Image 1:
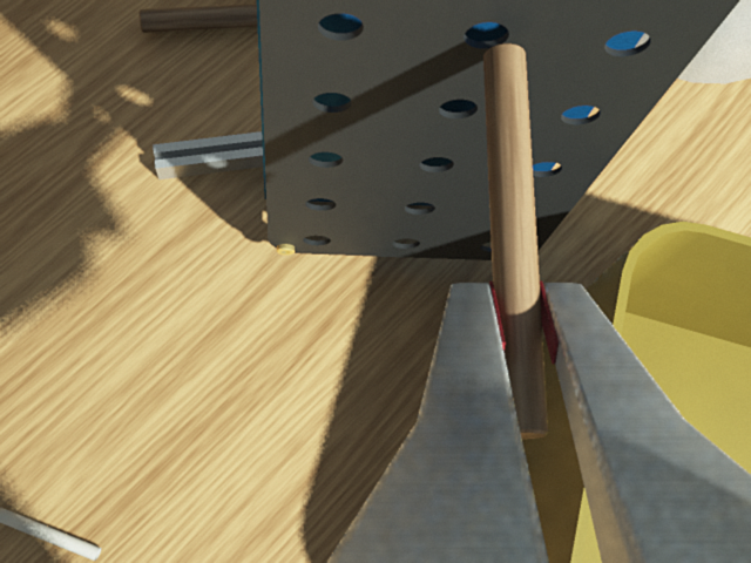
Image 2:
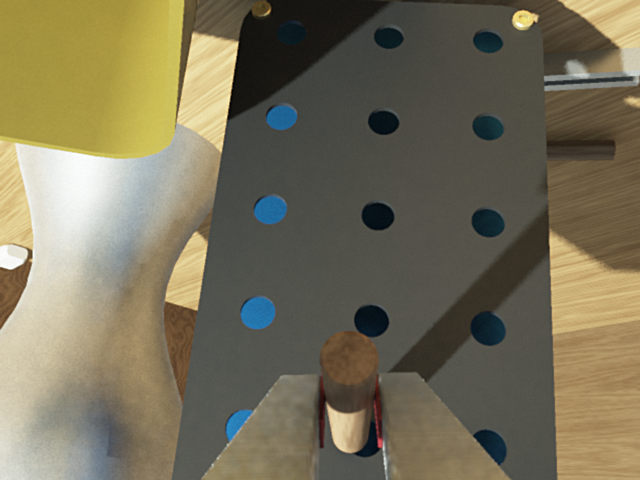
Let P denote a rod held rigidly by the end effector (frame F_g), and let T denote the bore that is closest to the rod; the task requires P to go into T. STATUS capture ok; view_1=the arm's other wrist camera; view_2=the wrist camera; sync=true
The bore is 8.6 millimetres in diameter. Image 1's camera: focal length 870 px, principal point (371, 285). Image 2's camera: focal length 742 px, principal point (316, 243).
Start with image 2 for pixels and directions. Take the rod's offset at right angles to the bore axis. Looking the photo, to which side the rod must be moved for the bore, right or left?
Right
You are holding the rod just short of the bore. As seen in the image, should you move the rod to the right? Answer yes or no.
Yes
